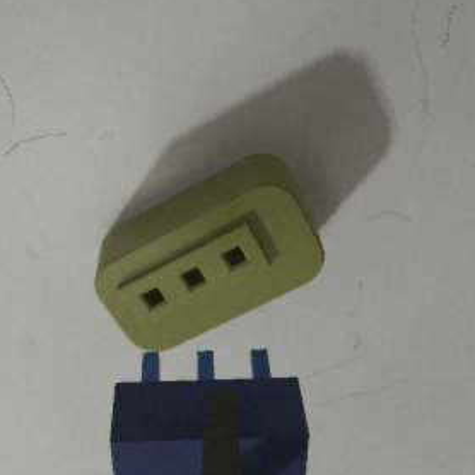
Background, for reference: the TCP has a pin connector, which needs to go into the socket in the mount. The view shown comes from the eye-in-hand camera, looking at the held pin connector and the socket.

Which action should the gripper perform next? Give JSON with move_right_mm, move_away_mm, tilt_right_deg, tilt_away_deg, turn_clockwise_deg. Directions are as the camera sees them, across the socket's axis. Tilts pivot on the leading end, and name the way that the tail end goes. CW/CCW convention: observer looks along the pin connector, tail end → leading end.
{"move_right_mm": -2.1, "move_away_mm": -0.8, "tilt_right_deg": 0, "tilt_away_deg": -1, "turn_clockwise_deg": -28}
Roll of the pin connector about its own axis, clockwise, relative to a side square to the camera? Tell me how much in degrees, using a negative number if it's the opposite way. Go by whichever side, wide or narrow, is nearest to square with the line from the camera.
1.3
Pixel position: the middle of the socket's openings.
[194, 278]
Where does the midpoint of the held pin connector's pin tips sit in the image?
[205, 357]
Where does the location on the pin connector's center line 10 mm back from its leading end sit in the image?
[206, 384]
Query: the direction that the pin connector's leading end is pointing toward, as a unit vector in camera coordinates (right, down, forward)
[-0.04, -0.60, 0.80]
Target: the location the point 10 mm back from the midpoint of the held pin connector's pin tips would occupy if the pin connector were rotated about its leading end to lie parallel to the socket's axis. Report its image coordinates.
[206, 383]
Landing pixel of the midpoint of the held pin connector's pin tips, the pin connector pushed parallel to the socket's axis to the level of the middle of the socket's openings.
[202, 281]
